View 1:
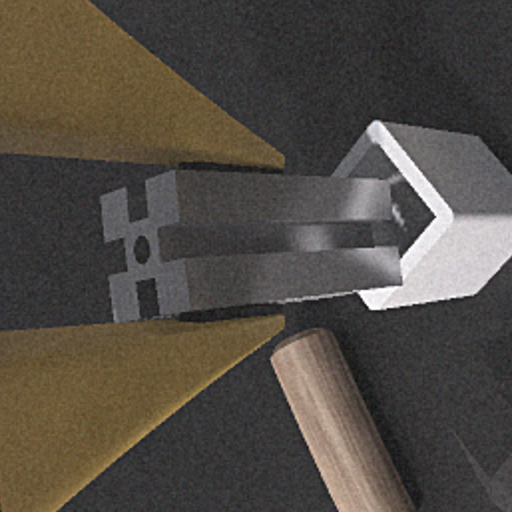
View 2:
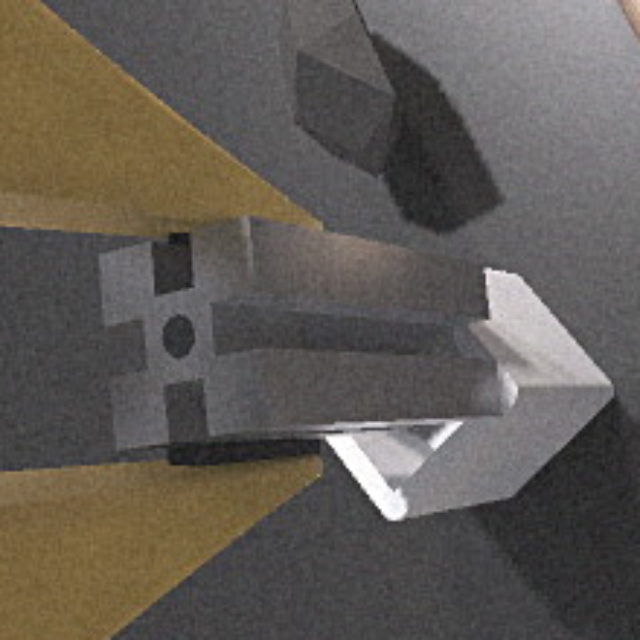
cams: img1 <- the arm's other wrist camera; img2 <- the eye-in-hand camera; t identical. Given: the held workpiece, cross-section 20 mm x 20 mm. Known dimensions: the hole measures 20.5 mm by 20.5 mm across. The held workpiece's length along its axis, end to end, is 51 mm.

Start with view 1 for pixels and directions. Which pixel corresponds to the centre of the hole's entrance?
(374, 215)
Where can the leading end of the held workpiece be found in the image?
(355, 240)
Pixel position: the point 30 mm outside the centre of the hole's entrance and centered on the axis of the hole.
(262, 216)
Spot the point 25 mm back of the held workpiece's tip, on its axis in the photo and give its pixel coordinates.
(264, 244)
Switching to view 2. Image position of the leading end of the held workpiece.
(426, 351)
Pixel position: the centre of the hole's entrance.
(396, 386)
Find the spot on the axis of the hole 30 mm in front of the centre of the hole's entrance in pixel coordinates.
(267, 385)
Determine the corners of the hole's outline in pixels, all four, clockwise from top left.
(401, 279), (492, 391), (393, 493), (309, 381)
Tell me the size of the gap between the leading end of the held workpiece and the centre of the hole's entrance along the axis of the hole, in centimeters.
0.02
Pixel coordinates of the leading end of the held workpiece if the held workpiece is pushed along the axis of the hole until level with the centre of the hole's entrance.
(427, 351)
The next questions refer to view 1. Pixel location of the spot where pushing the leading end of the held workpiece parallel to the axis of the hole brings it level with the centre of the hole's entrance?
(356, 240)
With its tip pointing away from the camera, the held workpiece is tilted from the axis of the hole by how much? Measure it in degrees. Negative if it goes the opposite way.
0
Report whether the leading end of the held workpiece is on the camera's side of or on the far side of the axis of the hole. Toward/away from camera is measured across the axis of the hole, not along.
far side
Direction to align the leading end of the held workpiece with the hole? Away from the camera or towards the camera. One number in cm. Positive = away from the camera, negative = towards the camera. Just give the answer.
-0.47
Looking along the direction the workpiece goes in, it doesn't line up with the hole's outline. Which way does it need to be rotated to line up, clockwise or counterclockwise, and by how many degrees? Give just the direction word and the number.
counterclockwise 34
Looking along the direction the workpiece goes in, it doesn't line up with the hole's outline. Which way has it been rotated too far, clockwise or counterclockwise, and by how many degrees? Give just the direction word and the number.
clockwise 34
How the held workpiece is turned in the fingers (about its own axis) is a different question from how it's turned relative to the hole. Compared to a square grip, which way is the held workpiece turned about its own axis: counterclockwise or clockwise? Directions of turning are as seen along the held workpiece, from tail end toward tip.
counterclockwise
